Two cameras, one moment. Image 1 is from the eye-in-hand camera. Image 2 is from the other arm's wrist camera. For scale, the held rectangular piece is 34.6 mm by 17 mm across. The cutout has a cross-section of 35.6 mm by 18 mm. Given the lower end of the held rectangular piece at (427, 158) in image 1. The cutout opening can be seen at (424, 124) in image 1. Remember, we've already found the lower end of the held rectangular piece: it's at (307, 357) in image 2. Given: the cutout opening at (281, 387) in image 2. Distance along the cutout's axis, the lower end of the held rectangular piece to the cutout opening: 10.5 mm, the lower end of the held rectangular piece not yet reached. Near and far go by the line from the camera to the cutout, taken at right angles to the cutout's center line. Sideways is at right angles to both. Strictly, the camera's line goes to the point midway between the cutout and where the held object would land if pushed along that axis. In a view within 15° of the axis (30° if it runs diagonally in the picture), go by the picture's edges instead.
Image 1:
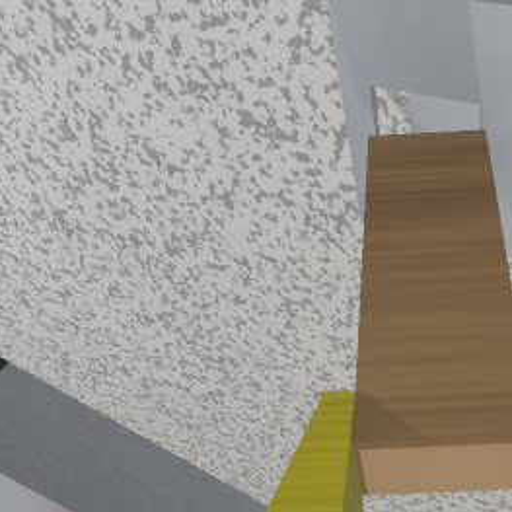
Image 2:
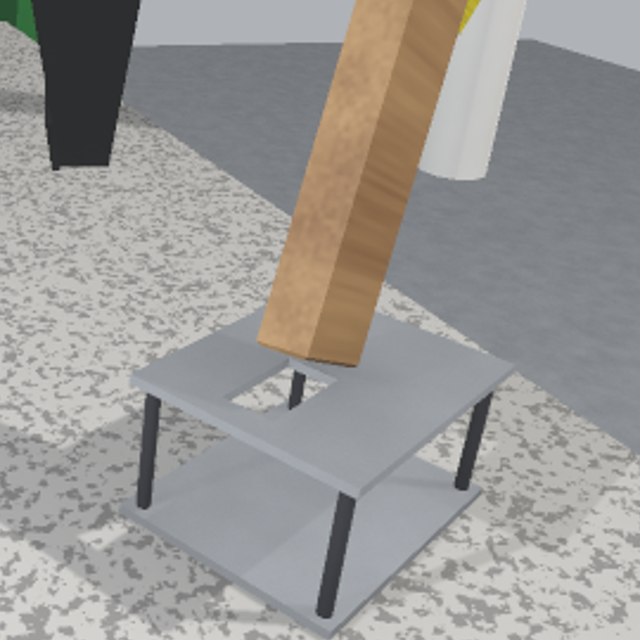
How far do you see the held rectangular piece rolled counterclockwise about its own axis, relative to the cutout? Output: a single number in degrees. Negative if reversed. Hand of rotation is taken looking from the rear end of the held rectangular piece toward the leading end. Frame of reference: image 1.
0

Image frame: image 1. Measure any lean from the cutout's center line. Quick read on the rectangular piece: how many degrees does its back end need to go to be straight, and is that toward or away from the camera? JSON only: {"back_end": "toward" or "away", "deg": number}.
{"back_end": "away", "deg": 18}
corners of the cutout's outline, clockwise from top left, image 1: (369, 86), (479, 104), (478, 160), (376, 141)
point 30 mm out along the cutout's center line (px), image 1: (385, 179)
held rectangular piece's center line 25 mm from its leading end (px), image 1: (430, 203)
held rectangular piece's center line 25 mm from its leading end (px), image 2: (331, 276)
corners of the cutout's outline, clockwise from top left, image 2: (222, 396), (289, 358), (338, 379), (272, 421)
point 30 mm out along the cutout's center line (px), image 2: (295, 298)
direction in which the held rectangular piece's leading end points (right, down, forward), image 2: [-0.27, 0.96, 0.07]
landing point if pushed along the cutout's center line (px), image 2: (302, 387)
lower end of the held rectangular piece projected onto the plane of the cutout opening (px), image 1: (440, 139)

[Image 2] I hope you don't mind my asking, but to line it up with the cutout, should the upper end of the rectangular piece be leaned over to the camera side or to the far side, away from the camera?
Camera side

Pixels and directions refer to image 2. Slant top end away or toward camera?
toward
